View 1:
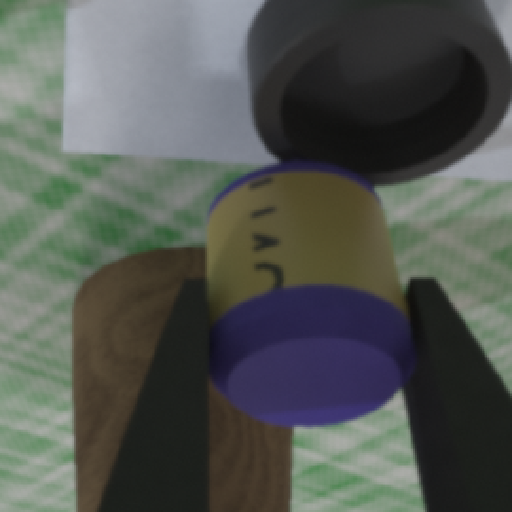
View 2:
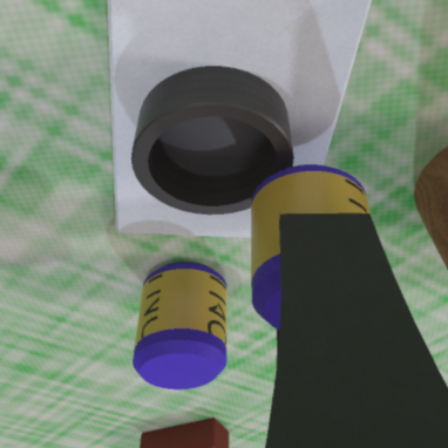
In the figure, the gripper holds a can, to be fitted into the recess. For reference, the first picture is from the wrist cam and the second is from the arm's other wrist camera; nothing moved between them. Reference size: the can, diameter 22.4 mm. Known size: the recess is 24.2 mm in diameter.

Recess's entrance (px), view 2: (213, 164)
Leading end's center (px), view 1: (293, 208)
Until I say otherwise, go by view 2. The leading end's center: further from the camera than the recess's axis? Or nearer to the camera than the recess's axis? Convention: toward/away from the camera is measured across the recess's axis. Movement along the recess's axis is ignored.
Further
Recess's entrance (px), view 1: (383, 107)
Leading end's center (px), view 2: (307, 195)
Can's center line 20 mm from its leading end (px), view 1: (310, 359)
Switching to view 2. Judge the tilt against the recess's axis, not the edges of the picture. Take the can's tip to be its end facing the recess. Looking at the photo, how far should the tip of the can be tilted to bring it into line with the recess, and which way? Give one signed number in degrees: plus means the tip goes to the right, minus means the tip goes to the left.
-2°
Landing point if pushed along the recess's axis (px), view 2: (307, 193)
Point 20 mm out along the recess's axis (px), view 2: (210, 262)
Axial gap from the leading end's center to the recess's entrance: 1 mm
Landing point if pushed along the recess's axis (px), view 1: (293, 205)
